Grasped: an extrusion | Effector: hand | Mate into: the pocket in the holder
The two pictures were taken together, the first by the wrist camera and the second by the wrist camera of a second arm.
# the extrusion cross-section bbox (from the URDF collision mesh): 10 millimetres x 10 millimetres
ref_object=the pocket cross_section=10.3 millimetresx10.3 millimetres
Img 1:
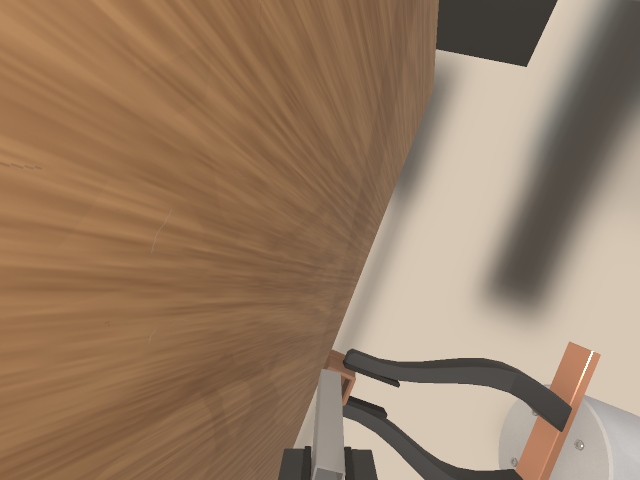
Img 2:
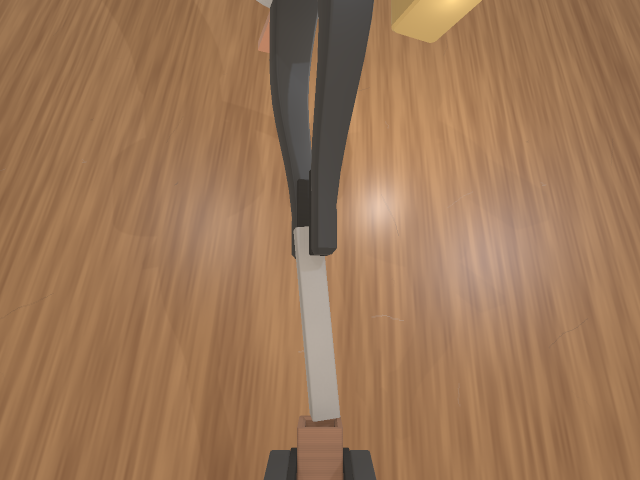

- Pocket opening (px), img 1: [336, 386]
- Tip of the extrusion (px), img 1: [329, 379]
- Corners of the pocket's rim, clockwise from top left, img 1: [331, 372], [350, 381], [342, 399], [323, 391]
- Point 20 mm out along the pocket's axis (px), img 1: [335, 402]
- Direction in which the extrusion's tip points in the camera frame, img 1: [0.03, -0.10, 0.99]
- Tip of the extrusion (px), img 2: [324, 414]
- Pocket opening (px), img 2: [319, 421]
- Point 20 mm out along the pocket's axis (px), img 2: [319, 362]
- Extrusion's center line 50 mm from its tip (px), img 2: [312, 278]
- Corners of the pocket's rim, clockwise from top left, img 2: [305, 417], [334, 417], [335, 426], [304, 426]
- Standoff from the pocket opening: 1.0 mm
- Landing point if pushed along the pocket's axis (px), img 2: [324, 417]
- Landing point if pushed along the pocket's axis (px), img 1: [329, 379]

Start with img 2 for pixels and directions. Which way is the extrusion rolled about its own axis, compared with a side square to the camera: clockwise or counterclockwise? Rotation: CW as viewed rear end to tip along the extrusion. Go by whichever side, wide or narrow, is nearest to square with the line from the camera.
Counterclockwise

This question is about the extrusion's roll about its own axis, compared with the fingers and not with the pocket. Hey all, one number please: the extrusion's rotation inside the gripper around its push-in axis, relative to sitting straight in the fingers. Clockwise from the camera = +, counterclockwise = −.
13.0°

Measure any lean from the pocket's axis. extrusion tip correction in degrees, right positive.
-5.4

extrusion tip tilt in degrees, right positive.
5.4

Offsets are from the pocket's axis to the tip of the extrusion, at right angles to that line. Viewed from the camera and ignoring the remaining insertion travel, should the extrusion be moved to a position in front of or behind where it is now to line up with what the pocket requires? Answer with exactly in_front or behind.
in_front

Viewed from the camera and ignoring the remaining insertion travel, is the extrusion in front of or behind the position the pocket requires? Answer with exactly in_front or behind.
behind

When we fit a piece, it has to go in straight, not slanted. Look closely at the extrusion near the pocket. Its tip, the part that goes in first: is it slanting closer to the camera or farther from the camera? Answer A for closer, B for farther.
B

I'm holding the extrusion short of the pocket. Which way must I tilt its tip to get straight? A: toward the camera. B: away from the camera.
A

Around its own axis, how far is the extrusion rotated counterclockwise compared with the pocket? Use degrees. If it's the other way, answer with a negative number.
9.2

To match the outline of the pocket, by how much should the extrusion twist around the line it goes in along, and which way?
Clockwise, 9.2°.

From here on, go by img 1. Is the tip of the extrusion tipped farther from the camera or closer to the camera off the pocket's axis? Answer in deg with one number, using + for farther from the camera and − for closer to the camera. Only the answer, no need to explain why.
-6.5
